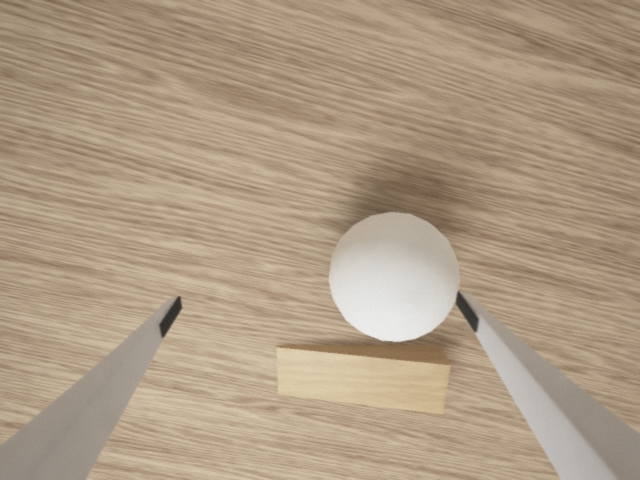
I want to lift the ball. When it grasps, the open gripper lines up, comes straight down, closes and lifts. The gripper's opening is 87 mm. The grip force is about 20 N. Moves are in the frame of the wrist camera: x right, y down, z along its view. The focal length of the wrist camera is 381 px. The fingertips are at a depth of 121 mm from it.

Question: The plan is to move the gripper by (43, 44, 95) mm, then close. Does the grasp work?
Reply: No.
